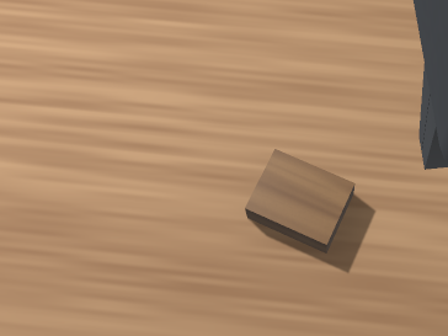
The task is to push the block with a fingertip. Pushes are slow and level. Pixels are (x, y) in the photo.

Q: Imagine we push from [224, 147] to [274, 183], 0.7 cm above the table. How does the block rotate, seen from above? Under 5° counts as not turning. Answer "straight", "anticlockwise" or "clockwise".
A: straight
